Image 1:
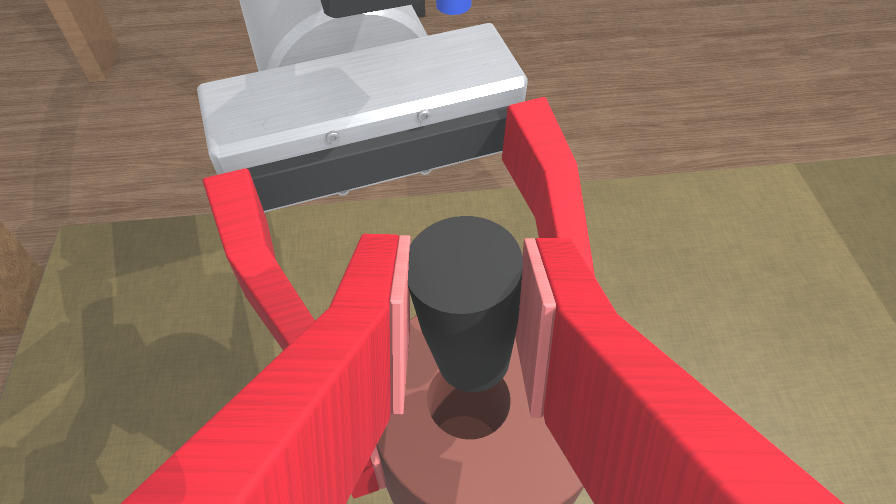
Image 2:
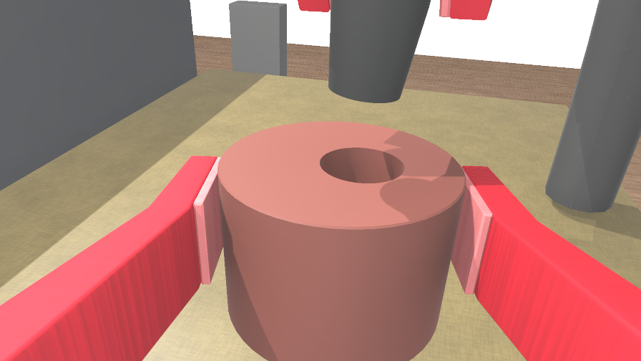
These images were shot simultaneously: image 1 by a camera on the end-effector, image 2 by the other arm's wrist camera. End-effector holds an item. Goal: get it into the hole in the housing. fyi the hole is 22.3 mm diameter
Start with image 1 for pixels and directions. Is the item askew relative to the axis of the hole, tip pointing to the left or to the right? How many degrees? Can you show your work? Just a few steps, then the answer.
Tip at [473, 358]
30 mm back along its center line: [466, 292]
If it were straight, that would be at [479, 291]
The difference has a component of 13.3 px to the left
At about 4.92 px/mm, that's 13.3 / 4.92 = 2.7 mm
Its rear end leans asin(2.7 / 30) = 5° that way, so its tip points to the right
Answer: right, 5 degrees

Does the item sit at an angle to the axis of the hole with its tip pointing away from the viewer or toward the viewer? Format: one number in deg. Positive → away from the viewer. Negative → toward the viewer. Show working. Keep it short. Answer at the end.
Tip at [473, 358]
30 mm back along its center line: [466, 292]
If it were straight, that would be at [479, 291]
The difference has a component of 1.3 px toward the viewer
At about 4.15 px/mm, that's 1.3 / 4.15 = 0.3 mm
Its rear end leans asin(0.3 / 30) = 1° that way, so its tip points away from the viewer
Answer: 1

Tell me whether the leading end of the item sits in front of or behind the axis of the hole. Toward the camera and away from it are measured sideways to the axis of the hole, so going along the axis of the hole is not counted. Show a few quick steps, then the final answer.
Image 1: tip at [473, 358], hole at [468, 398]
Image 2: tip at [364, 90], hole at [361, 164]
Let g be the gap along the axis, d the offset away from image 1's camera, and s the offset to the right in image 1
s ≈ 0.3 mm
In image 1 it looks 9.6 mm out along the axis: 0.39 g + 0.92 d = 9.6
In image 2 it looks 17.6 mm out along the axis: 0.91 g - 0.39 d + 0.14 s = 17.6
Solving: g = 20.1 mm, d = 1.9 mm
Answer: behind
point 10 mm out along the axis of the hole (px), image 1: [470, 382]
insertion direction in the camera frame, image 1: [0.00, 0.58, 0.81]
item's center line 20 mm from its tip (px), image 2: [379, 2]
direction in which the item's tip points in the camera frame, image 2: [-0.11, 0.87, 0.48]
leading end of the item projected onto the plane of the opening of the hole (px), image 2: [358, 166]
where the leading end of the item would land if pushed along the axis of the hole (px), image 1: [470, 392]
